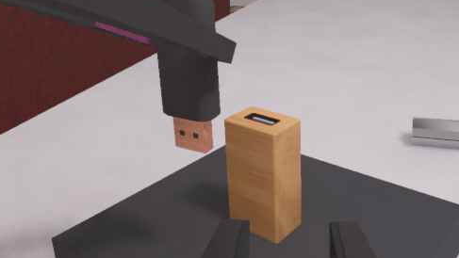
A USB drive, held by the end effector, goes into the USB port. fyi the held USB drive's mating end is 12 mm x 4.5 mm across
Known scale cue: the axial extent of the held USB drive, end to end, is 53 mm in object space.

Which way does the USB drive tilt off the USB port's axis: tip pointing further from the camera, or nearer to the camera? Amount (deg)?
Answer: Further, 1 deg

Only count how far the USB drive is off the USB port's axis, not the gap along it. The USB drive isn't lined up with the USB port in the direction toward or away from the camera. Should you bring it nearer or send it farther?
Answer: Farther

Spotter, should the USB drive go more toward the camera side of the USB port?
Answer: No

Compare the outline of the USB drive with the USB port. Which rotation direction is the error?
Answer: Counterclockwise

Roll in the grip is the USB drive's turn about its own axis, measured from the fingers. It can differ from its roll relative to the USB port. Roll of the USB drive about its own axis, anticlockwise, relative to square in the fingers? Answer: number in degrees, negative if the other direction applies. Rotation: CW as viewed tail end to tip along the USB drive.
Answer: 10
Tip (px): (194, 147)
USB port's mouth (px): (262, 119)
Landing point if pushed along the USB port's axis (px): (194, 151)
